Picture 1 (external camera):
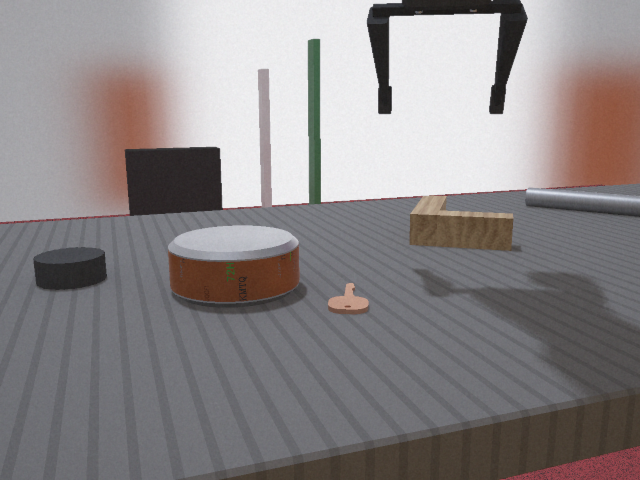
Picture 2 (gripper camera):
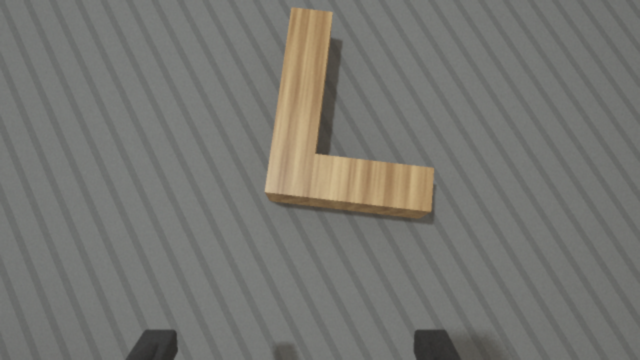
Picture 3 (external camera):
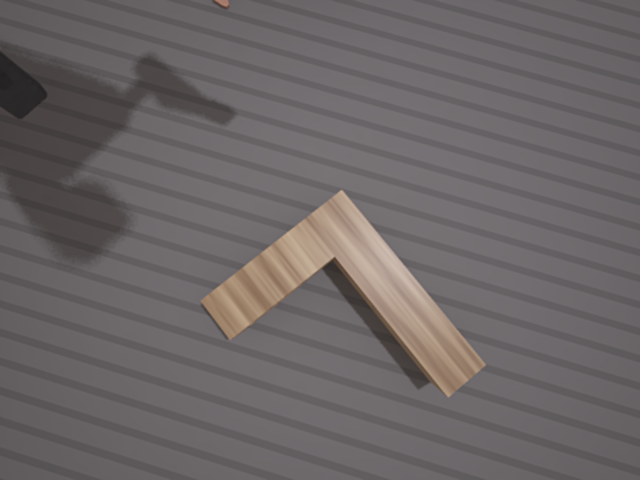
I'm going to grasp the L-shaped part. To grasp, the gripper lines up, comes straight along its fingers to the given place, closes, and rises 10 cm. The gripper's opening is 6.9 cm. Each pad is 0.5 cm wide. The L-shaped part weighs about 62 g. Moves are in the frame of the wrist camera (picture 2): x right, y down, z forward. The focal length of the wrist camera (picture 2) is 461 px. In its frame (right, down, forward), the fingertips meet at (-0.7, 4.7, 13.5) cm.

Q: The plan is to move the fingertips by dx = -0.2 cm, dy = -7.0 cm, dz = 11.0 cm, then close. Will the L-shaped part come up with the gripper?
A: Yes

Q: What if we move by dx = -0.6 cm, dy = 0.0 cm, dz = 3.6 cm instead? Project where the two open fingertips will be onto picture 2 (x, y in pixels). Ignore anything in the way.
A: (191, 306) and (376, 306)

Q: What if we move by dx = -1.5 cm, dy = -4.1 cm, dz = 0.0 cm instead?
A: (126, 202) and (362, 203)
